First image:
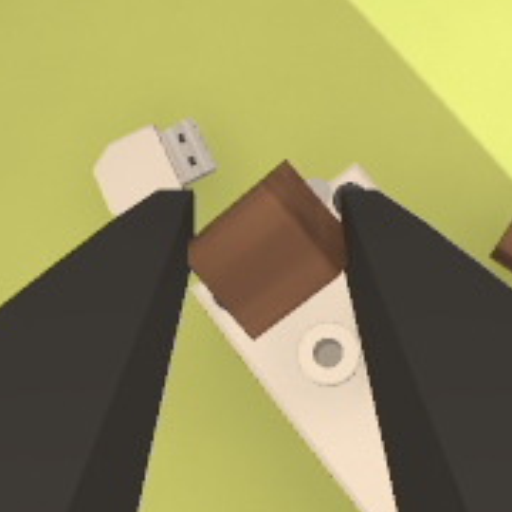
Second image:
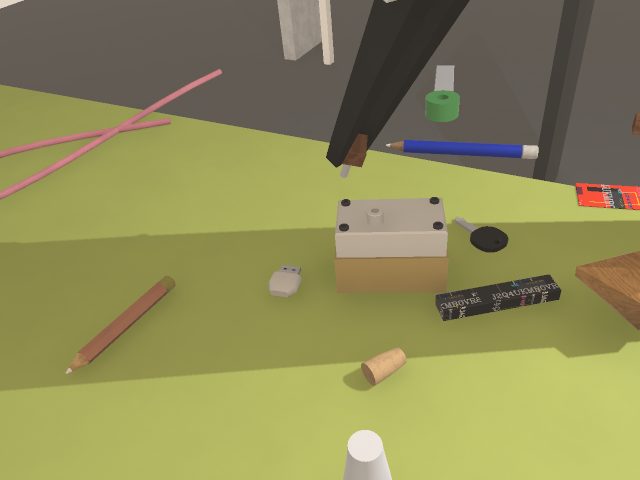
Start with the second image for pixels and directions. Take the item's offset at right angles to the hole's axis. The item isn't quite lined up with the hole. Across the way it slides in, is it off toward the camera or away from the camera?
away

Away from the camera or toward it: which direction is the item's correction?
Toward the camera.

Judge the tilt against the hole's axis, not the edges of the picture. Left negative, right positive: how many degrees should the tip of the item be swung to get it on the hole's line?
14°

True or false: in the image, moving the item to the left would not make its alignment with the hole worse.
False

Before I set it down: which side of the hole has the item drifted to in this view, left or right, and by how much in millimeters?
Left, 19 millimeters

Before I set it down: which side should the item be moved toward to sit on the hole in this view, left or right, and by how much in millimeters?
Right, 19 millimeters

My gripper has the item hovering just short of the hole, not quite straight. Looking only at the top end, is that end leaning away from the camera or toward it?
Toward the camera.
